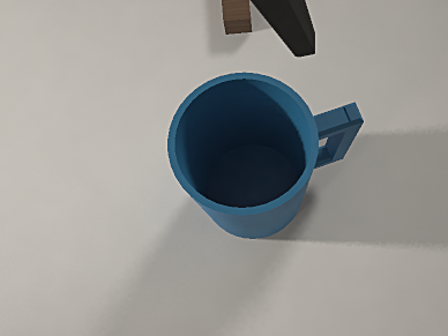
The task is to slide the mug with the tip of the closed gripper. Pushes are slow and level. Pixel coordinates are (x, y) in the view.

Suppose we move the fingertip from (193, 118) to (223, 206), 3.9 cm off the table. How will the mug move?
It slides, and turns counterclockwise by about 45° (seen from above).
